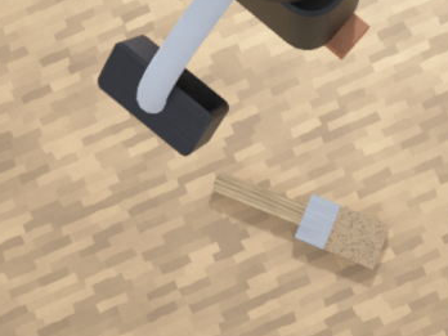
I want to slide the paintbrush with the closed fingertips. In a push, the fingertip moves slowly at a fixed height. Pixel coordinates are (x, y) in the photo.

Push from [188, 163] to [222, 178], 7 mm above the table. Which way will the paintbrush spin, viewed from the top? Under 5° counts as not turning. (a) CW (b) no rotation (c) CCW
b
